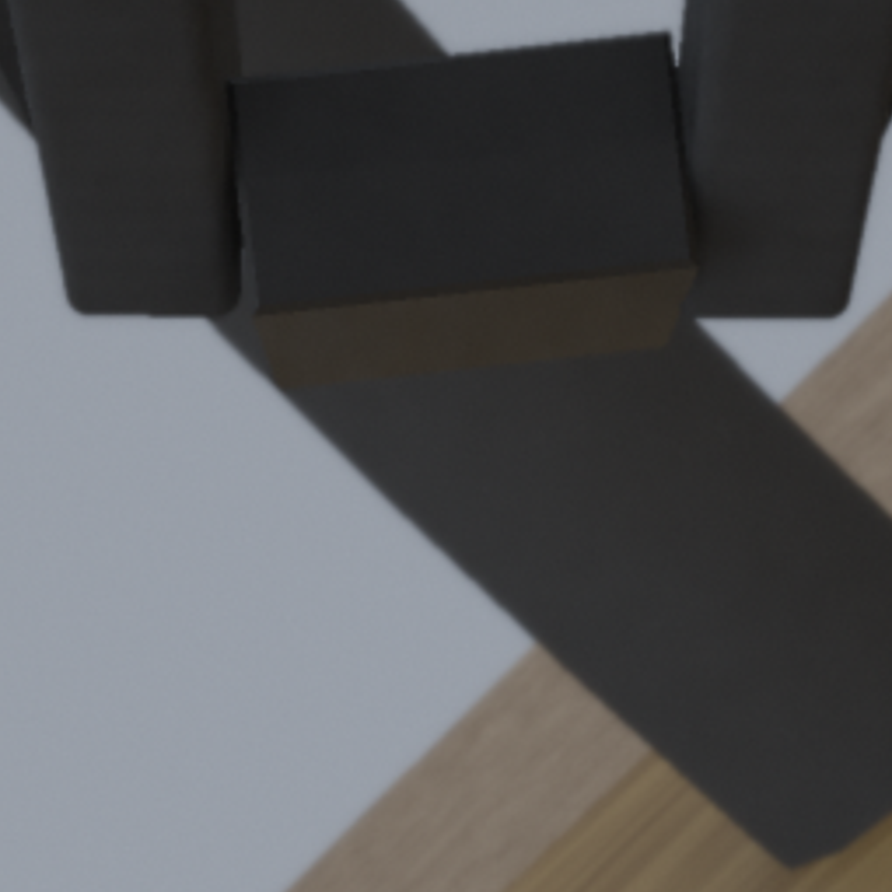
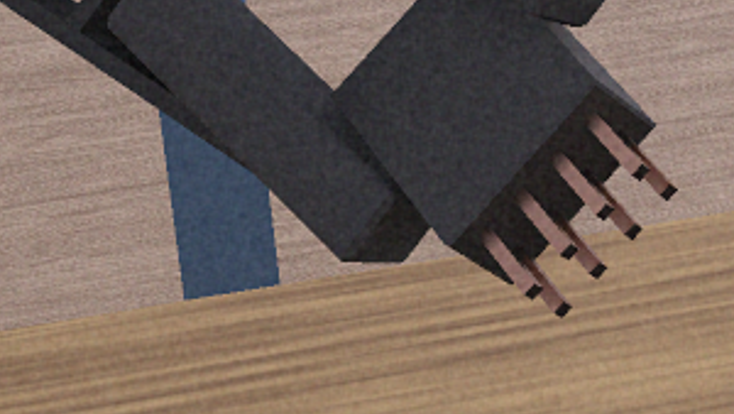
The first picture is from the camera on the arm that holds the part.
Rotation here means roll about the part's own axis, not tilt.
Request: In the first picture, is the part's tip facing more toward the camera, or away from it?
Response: Away
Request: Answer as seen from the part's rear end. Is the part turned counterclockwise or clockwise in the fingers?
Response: Counterclockwise
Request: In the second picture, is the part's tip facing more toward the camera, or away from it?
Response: Toward
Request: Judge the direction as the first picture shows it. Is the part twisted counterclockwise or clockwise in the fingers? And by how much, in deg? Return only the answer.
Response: Counterclockwise, 6.6°
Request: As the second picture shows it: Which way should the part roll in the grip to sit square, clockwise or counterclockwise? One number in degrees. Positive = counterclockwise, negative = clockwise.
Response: 6.6
